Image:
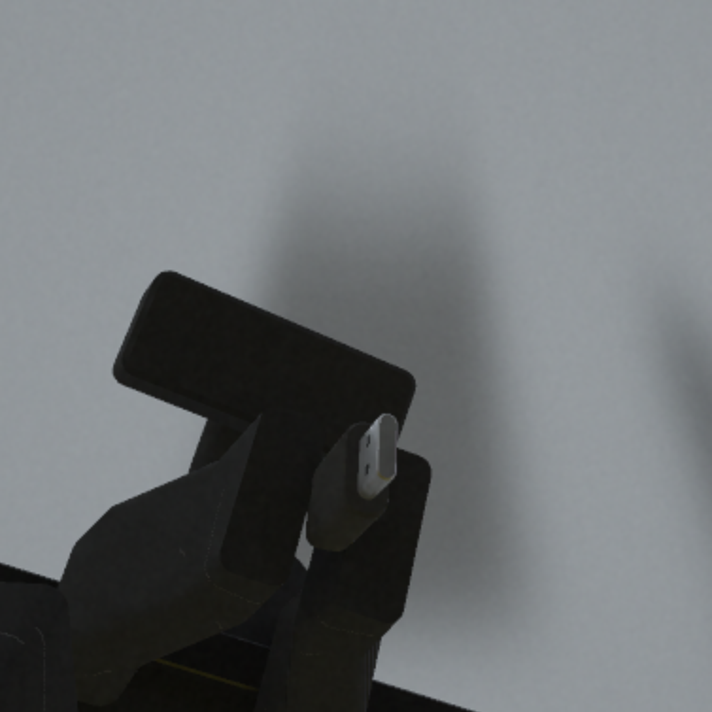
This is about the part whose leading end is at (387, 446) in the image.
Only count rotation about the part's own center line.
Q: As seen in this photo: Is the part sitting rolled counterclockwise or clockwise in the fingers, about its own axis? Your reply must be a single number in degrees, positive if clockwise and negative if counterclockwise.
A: -11
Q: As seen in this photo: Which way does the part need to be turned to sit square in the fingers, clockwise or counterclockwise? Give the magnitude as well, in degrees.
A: Clockwise, 11°
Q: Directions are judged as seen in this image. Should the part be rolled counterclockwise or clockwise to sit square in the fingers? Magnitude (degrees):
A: Clockwise, 11°
